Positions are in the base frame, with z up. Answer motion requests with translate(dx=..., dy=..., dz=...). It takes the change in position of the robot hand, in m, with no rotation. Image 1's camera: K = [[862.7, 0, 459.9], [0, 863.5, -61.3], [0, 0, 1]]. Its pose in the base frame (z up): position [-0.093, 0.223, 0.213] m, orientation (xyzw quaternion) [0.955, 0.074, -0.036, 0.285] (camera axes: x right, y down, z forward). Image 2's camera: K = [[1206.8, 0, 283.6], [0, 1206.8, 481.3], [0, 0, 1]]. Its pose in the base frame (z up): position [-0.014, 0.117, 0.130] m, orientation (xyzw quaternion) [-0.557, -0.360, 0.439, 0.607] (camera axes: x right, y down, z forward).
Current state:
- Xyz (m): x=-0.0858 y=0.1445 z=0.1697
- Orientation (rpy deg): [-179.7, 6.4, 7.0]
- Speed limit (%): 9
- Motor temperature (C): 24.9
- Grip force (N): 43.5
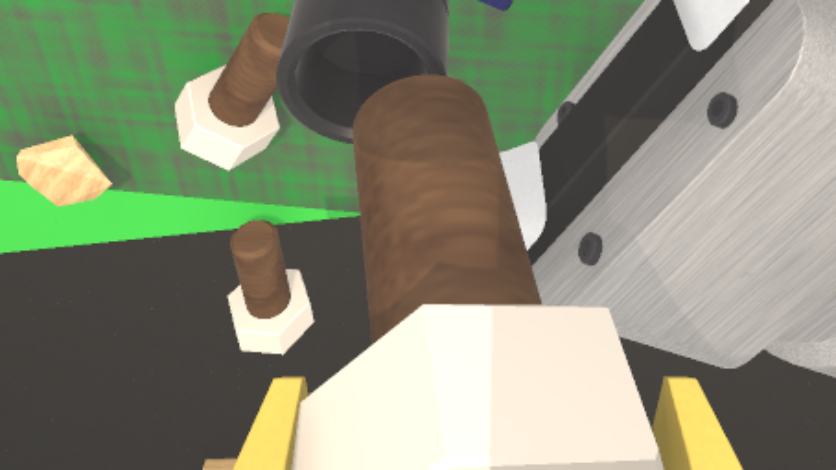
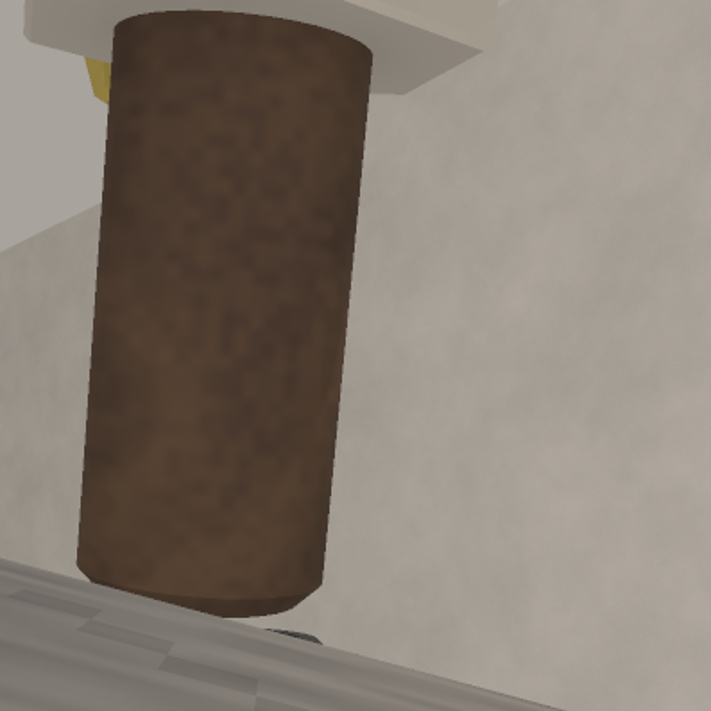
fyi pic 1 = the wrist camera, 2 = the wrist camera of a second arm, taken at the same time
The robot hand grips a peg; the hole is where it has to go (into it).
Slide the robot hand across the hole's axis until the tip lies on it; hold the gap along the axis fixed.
translate(dx=-0.0078, dy=0.0007, dz=0.0009)

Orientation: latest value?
[-179.7, 6.4, 7.0]
